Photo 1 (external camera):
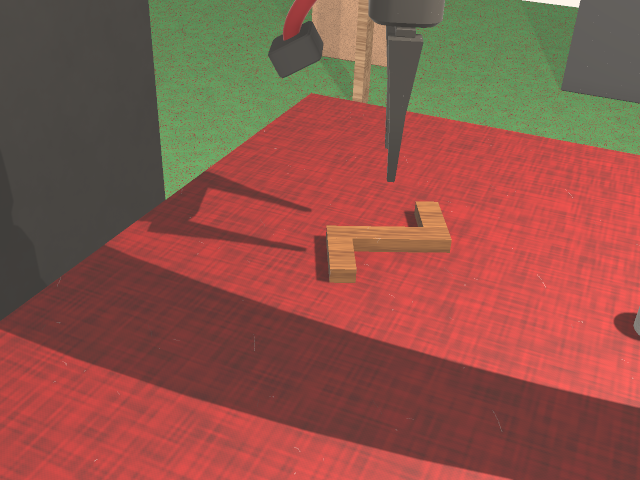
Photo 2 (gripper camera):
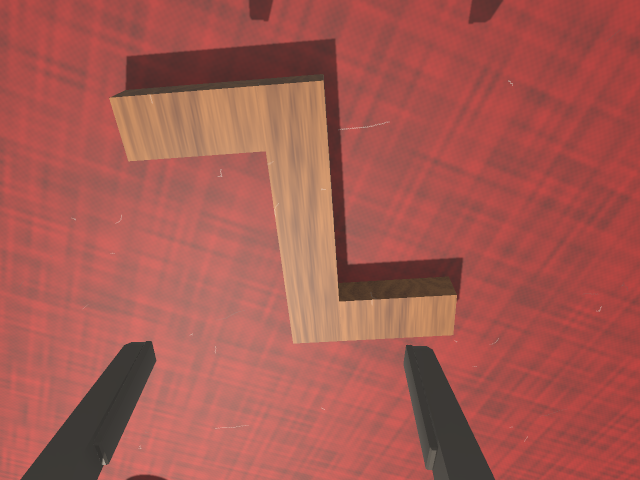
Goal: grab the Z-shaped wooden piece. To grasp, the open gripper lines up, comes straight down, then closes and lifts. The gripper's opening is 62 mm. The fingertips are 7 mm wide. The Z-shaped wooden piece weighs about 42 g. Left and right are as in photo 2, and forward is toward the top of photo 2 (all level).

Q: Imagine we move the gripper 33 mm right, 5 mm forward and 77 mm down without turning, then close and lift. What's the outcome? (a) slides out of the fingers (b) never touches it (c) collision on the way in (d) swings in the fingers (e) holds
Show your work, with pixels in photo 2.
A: Open fingertips: (301, 203) and (458, 205)
Their height above the table: 9 mm
Way in: a finger hits the Z-shaped wooden piece at (298, 215).
Answer: c

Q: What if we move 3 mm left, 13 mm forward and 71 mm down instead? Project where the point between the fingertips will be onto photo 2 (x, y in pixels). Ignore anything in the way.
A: (286, 190)

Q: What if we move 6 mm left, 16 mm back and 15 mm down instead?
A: (267, 355)

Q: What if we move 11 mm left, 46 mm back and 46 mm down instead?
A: (266, 355)

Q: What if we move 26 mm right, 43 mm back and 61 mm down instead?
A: (360, 325)
